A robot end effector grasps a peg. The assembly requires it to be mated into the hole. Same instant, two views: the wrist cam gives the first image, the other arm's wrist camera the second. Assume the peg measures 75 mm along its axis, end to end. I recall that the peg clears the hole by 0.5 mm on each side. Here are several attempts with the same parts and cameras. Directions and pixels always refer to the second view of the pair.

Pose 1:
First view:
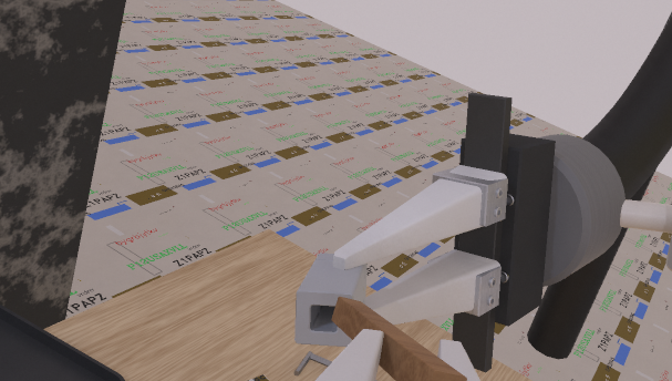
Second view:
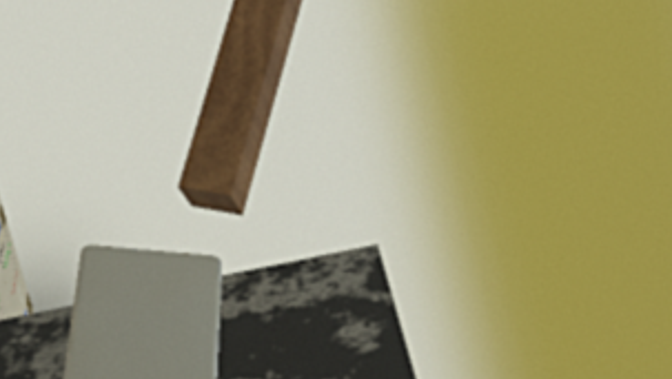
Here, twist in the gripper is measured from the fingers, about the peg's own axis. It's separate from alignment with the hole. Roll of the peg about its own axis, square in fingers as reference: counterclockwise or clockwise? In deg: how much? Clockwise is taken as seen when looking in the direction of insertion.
9 degrees clockwise
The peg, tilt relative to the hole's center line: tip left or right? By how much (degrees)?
12 degrees left
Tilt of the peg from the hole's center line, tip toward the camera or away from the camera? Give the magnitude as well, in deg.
23 degrees away
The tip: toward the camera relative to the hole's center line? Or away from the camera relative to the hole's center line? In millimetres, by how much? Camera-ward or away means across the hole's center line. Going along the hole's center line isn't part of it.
7.7 mm toward

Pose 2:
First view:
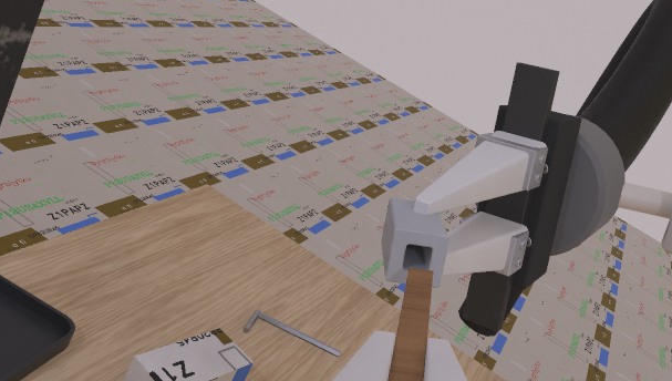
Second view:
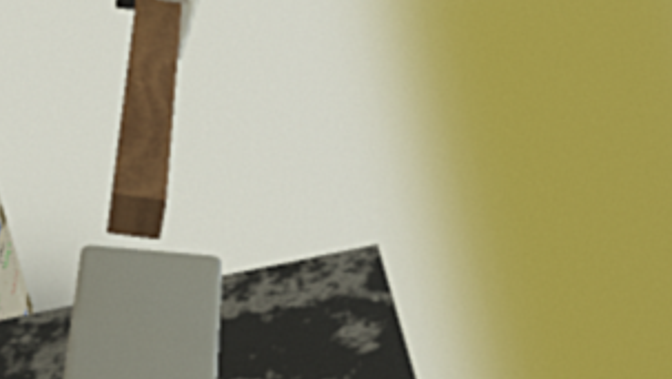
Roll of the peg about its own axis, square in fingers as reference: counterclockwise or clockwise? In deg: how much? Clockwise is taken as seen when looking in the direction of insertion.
0 degrees
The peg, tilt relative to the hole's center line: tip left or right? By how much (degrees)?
0 degrees
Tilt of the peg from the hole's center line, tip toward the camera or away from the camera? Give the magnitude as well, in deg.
8 degrees toward
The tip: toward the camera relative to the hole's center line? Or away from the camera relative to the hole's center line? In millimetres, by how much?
0.1 mm toward
